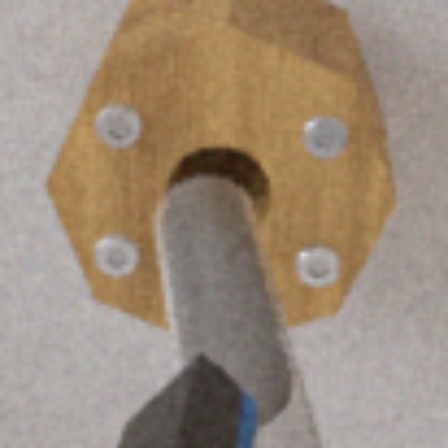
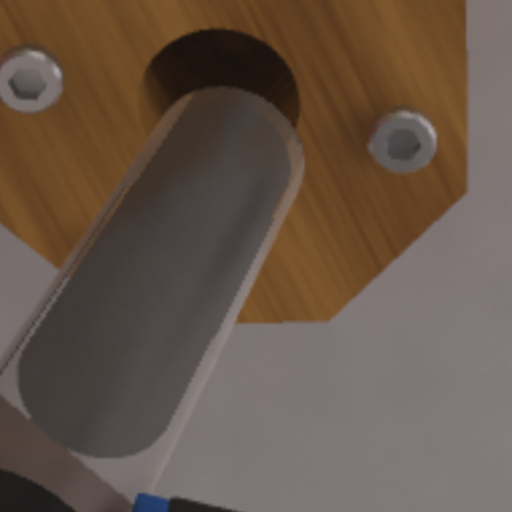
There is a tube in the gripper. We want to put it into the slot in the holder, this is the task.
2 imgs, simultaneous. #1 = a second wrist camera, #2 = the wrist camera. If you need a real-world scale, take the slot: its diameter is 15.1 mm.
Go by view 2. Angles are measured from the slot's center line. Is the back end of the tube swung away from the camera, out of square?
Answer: Yes
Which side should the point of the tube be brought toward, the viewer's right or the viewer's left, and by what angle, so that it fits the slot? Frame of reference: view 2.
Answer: The viewer's left, 11°
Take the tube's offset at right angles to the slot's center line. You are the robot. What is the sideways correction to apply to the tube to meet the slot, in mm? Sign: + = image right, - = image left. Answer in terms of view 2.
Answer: -1.7 mm
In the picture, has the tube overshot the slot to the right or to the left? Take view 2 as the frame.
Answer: It has overshot to the right.
